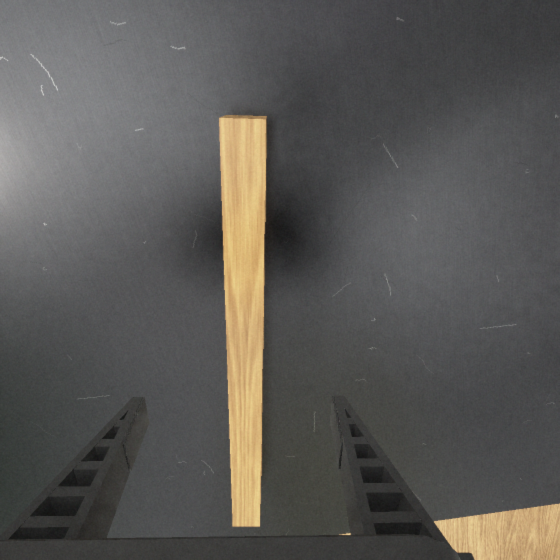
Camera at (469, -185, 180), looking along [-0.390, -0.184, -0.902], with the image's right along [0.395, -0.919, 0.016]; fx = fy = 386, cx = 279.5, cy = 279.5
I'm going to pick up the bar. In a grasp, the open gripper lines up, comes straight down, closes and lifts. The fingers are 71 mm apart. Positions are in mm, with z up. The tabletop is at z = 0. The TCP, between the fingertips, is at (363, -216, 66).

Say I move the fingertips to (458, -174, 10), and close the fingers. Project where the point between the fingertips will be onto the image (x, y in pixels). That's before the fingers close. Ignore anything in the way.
(237, 111)

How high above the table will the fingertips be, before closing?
10 mm

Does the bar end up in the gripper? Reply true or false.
true
